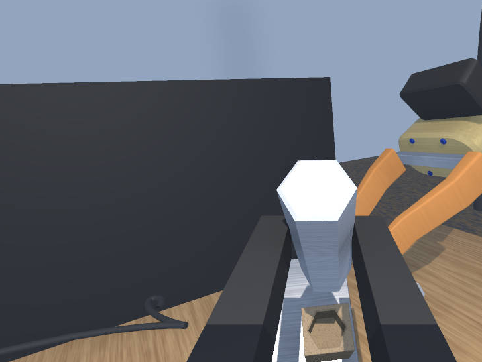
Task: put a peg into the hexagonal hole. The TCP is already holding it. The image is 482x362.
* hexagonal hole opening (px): (327, 328)
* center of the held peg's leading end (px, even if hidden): (326, 270)
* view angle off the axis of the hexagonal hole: 9°
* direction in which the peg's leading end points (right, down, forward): [0.05, 0.57, 0.82]
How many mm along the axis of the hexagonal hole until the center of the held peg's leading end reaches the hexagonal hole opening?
Hard to tell when looking along the axis: roughly 76 to 103 mm. A side view would settle it.
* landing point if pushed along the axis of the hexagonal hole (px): (325, 306)
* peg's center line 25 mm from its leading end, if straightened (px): (326, 252)
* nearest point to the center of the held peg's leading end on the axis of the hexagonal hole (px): (329, 298)
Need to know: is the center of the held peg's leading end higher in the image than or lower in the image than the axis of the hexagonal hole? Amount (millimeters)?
13.8 mm higher
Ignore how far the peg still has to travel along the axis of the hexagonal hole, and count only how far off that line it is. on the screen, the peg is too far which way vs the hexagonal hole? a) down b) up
b
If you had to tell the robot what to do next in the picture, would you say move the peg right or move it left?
I'd say move it right.
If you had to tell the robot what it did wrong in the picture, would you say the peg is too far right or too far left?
I'd say it's too far left.
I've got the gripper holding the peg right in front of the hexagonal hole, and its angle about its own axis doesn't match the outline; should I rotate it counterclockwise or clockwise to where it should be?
Rotate it 6° counterclockwise.
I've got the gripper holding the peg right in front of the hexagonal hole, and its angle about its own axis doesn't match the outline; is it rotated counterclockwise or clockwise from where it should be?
It's rotated 6° clockwise from where it should be.
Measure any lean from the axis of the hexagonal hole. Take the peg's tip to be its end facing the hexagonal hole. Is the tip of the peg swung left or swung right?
It's swung right.
